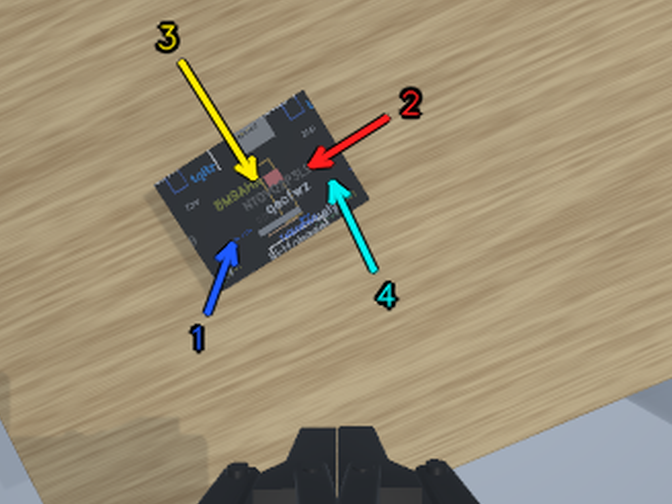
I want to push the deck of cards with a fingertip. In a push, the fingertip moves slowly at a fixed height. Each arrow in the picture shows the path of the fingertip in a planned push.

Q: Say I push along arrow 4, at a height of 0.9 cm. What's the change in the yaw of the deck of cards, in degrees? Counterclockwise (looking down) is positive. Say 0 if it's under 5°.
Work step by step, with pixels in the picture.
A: The push goes from [373, 269] to [332, 183].
In the picture, it goes mostly up.
The center of mass is at [264, 193].
The push's line passes right of the center of mass.
Pushing up, right of the center of mass, turns it counterclockwise.
Answer: 29
